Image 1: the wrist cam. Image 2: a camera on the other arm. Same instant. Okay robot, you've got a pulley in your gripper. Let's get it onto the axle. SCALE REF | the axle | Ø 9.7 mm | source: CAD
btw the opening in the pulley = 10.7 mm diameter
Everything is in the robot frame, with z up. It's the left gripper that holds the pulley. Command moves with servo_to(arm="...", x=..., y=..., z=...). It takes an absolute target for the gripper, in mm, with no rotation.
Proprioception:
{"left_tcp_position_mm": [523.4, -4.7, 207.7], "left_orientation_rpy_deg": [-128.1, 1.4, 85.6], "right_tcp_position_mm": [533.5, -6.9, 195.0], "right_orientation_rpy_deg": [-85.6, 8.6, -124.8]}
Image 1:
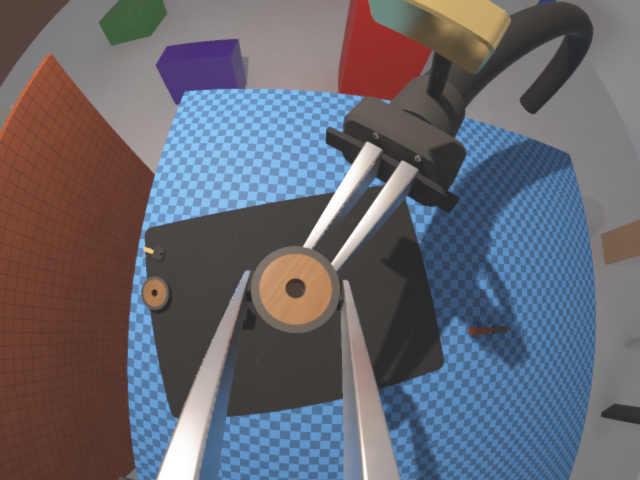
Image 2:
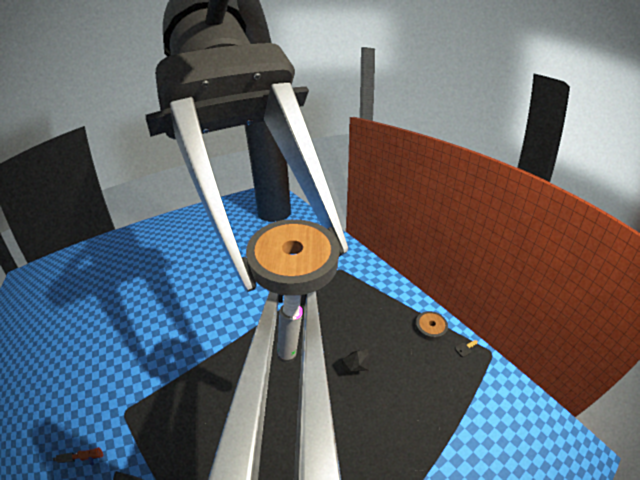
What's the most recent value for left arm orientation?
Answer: [-128.1, 1.4, 85.6]

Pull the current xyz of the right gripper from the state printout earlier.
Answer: [533.5, -6.9, 195.0]
